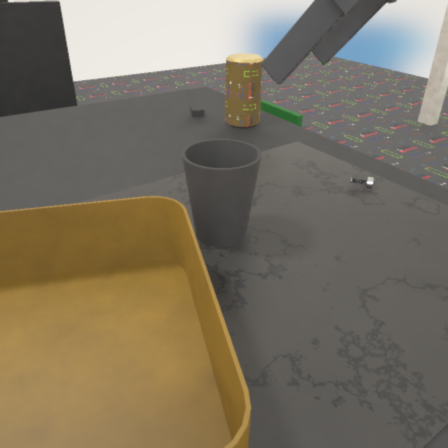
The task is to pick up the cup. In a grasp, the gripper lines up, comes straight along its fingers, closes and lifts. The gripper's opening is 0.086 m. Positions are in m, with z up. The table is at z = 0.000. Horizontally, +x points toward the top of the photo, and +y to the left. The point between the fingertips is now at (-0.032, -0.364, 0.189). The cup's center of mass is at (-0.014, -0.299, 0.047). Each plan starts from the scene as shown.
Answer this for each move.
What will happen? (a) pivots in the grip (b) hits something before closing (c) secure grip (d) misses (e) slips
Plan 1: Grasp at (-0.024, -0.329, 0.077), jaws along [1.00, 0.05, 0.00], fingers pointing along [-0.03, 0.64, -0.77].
b
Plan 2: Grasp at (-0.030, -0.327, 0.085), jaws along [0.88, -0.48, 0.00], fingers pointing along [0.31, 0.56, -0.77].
e
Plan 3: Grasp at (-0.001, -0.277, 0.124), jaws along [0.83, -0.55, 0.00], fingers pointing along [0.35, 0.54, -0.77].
d
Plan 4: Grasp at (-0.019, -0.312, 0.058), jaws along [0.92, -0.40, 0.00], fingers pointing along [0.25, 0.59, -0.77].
c
